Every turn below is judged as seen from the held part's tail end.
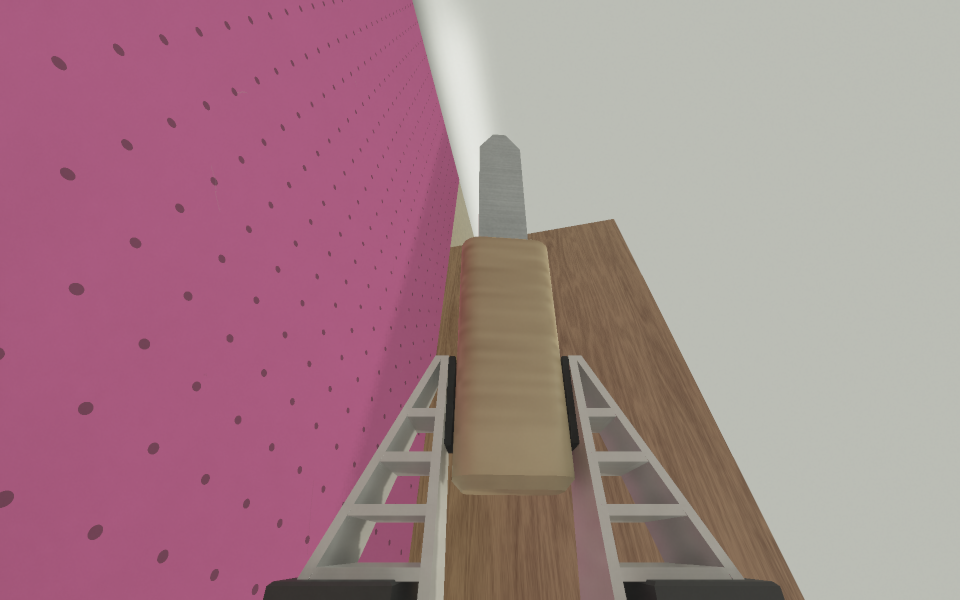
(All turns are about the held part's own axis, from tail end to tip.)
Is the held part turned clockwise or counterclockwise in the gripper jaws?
Clockwise
